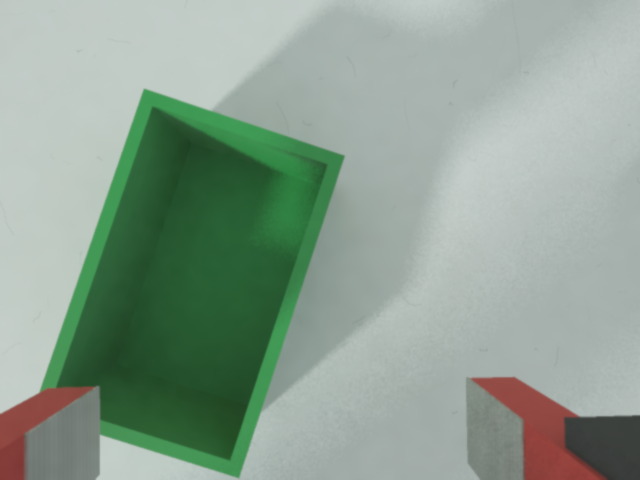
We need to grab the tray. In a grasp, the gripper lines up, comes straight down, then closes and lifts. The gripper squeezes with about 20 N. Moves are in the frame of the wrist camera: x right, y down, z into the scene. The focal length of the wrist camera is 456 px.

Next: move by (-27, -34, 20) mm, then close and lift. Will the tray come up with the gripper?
Yes.

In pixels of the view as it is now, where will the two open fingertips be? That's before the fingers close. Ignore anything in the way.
(42, 292) and (358, 287)

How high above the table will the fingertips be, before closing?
39 mm
